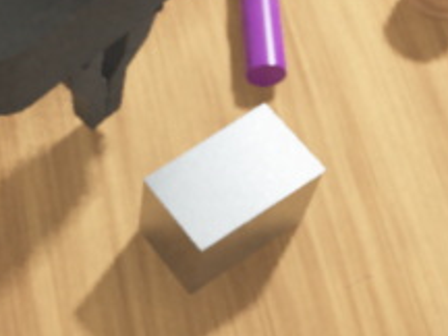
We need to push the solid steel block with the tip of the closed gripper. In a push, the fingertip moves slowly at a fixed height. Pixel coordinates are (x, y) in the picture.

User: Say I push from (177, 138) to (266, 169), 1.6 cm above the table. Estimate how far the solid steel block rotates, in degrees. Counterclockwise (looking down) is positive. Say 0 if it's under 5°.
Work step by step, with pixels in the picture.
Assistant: In the picture, it goes mostly right.
The center of mass is at (226, 200). Projected to the push's height, it's at (225, 205).
The push's line passes above the center of mass.
Pushing right, above the center of mass, turns it clockwise.
Answer: -33
